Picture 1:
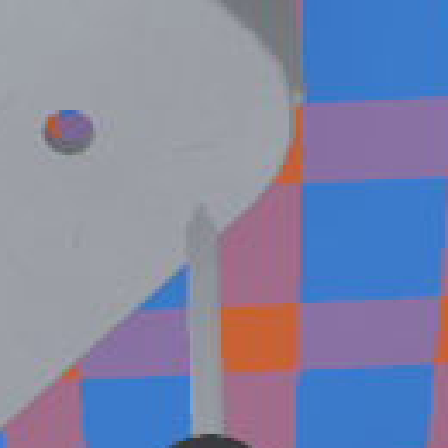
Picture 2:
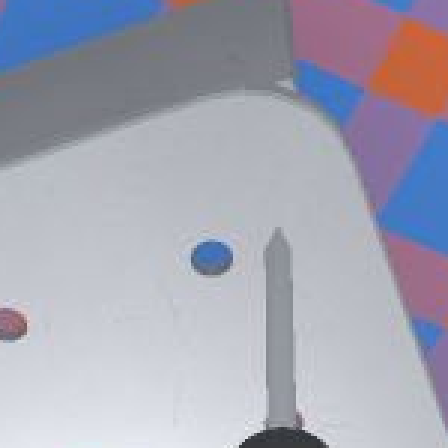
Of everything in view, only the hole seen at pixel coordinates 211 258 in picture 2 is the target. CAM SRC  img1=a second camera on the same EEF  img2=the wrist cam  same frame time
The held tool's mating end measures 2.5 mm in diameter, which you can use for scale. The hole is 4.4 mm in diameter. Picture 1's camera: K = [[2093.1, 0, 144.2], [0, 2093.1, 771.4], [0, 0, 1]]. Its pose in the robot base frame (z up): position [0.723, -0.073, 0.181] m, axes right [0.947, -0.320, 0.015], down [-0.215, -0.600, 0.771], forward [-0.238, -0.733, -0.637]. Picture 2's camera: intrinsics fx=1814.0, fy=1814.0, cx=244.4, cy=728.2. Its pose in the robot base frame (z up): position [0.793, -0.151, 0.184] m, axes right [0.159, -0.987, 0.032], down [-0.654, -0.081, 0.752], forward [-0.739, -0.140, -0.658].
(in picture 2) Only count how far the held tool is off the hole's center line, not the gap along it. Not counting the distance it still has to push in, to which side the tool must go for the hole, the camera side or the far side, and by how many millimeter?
To the far side, 8.9 mm.
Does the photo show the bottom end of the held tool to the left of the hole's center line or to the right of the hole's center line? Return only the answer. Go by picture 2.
right
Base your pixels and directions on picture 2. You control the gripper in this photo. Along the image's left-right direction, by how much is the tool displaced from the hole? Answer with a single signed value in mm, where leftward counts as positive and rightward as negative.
-6.7 mm
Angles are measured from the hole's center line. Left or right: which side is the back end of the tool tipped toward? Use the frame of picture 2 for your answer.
Left
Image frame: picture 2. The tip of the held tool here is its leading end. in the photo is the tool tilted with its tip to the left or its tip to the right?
right
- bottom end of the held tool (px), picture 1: (200, 204)
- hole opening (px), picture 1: (68, 132)
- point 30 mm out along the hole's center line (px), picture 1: (65, 356)
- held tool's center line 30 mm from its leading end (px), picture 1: (207, 434)
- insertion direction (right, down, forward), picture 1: [-0.01, -0.77, 0.64]
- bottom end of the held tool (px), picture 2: (277, 228)
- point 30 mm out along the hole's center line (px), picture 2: (218, 446)
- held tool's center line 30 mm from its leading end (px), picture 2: (281, 427)
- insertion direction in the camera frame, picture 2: [-0.03, -0.75, 0.66]
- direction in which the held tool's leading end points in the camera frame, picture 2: [0.00, -0.75, 0.66]
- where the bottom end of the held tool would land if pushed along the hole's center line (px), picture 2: (273, 178)
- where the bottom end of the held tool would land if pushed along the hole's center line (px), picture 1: (197, 144)
